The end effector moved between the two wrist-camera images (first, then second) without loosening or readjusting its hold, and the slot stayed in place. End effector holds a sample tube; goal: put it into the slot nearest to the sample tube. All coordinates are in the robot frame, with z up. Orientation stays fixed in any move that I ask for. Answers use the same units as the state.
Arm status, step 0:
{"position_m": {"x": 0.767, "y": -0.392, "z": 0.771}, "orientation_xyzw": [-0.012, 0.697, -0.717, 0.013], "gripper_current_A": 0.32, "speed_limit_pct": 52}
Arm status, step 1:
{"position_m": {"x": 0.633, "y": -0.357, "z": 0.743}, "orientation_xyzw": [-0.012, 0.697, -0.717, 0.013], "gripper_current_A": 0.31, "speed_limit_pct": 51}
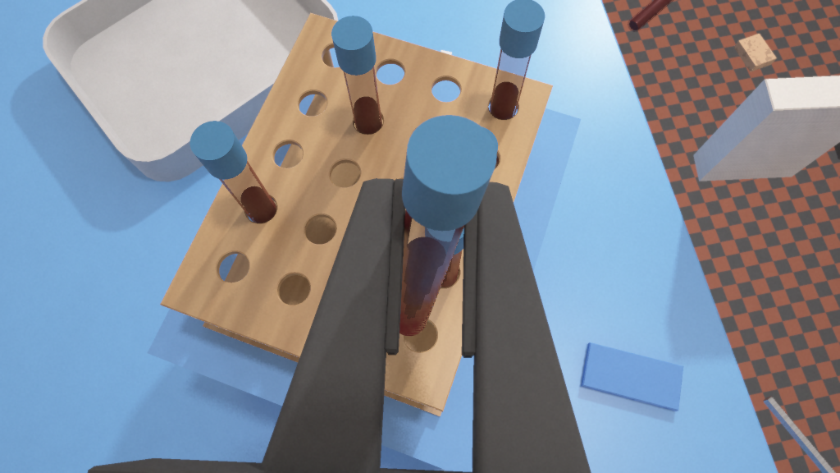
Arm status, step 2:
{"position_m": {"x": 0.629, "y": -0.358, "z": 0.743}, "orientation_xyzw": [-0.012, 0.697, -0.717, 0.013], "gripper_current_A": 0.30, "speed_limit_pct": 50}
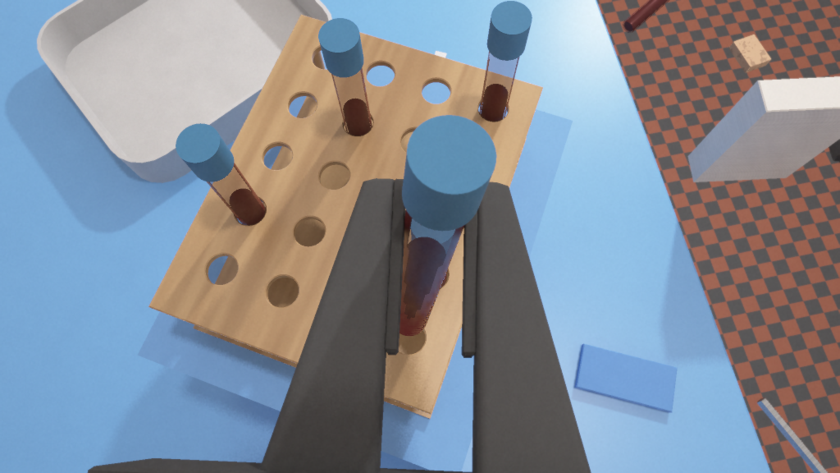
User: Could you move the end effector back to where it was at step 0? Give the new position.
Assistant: {"x": 0.767, "y": -0.392, "z": 0.771}
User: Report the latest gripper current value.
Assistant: 0.30 A
